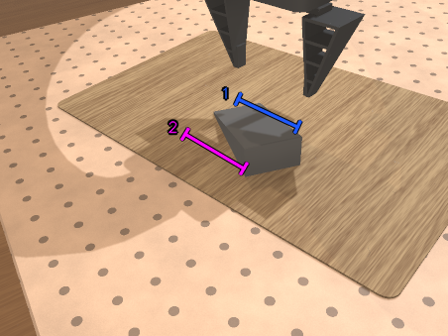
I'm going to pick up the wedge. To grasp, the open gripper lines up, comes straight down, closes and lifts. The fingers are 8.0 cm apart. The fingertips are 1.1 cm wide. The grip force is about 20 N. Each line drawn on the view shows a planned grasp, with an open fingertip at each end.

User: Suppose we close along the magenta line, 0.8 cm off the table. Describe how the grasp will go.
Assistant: A finger hits the wedge on the way in.
